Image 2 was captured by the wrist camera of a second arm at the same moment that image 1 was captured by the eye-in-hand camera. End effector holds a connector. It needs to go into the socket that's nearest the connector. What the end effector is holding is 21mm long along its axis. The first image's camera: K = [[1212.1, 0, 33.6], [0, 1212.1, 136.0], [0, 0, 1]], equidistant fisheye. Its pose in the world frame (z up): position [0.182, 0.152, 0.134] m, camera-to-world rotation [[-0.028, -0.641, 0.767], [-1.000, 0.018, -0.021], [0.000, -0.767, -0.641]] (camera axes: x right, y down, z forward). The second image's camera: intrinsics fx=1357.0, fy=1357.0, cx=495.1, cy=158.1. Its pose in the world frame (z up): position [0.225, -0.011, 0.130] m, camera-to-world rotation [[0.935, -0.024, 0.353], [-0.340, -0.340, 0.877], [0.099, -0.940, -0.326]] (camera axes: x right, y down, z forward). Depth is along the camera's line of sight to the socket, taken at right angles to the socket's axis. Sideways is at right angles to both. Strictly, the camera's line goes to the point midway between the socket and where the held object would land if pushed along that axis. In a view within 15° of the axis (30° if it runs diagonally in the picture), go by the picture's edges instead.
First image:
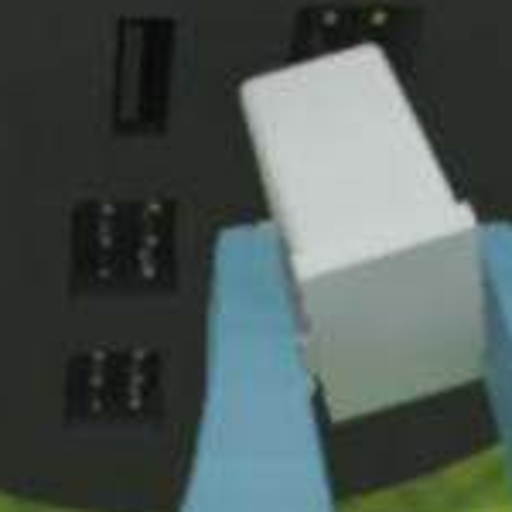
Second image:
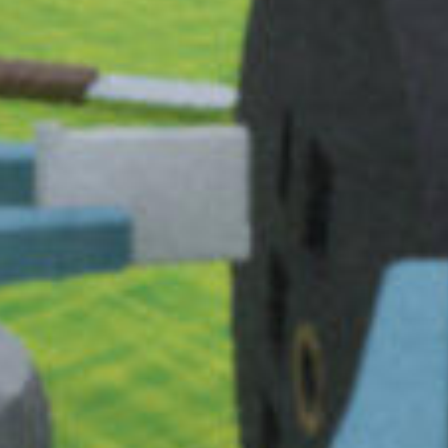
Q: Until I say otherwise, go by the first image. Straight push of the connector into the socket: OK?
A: No. Swing the connector's rear end 3 degrees left, pivoting on its leading end. Twist it 18 degrees clockwise, as seen from its rear end. Shift the connector 3.5 mm right and 2.5 mm farther from the camera. Then push it straight in.
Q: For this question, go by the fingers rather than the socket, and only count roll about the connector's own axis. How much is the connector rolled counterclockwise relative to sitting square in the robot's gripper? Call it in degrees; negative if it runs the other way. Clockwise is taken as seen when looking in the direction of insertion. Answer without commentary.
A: 18
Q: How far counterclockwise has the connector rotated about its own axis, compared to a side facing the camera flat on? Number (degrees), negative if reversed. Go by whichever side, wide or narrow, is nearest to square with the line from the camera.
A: -7
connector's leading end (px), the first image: (323, 130)
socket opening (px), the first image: (349, 77)
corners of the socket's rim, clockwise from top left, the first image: (296, 4), (428, 5), (396, 142), (274, 144)
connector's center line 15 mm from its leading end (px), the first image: (377, 269)
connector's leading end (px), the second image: (239, 192)
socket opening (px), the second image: (317, 210)
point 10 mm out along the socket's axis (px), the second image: (225, 214)
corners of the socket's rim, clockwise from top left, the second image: (310, 131), (333, 166), (325, 292), (303, 250)
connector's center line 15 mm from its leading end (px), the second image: (97, 197)
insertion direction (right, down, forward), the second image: [0.94, -0.02, 0.35]
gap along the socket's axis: 7.9 mm
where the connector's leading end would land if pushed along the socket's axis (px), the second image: (309, 189)
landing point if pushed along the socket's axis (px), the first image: (302, 69)
